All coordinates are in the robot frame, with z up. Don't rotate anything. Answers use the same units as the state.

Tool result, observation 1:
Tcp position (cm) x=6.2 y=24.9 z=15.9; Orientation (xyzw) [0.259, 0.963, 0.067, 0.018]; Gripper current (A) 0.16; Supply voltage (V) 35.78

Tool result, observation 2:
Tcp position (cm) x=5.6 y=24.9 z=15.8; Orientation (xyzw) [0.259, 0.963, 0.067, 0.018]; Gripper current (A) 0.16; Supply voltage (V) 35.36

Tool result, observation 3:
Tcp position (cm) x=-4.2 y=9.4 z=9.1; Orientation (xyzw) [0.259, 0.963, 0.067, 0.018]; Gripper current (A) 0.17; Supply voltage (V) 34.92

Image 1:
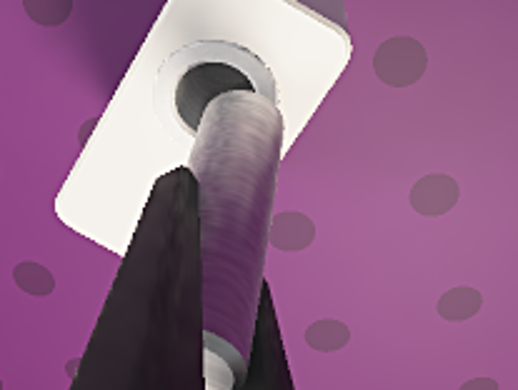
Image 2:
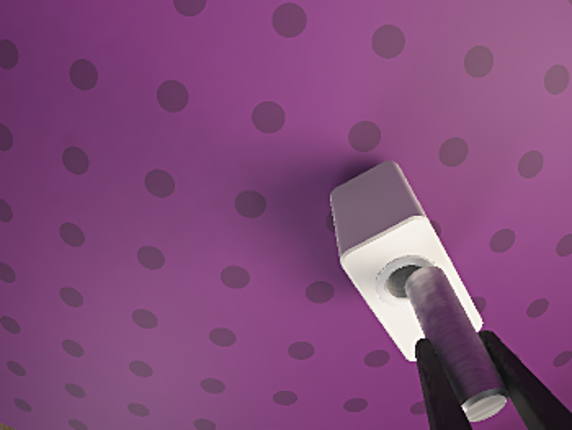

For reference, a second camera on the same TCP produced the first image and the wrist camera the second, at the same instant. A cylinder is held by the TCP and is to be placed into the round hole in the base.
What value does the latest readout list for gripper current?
0.17 A

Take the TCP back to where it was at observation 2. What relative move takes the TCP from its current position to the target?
x=9.8 y=15.5 z=6.7
